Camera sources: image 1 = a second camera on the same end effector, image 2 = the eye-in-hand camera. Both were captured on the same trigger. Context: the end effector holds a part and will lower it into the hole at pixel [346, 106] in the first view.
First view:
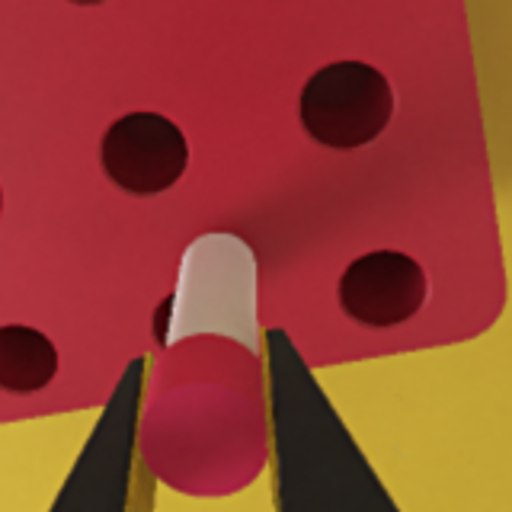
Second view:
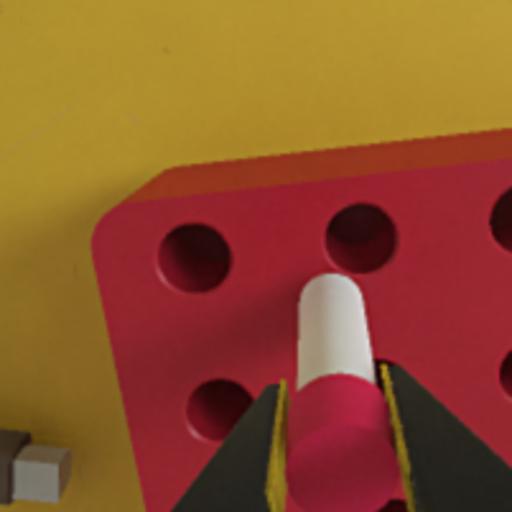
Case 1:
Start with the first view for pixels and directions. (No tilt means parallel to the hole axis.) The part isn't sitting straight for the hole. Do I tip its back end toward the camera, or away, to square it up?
Away
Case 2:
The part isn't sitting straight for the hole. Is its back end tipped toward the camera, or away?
Toward
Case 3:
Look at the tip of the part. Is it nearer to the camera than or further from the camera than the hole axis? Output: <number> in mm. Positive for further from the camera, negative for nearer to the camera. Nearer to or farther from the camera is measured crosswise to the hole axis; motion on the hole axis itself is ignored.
+27
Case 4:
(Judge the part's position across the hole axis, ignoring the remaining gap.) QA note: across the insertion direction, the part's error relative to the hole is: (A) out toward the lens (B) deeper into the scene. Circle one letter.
B
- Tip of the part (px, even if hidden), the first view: [218, 265]
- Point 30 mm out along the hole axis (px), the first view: [370, 161]
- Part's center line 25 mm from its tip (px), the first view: [214, 319]
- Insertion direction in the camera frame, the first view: [0.13, -0.38, 0.91]
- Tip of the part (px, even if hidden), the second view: [331, 301]
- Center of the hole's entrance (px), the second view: [220, 412]
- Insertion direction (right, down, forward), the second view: [-0.05, -0.27, 0.96]
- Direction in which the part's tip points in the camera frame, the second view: [-0.06, -0.34, 0.94]
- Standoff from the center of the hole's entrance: 2 mm
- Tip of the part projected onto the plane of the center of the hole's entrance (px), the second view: [330, 298]
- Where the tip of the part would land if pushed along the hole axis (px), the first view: [218, 262]
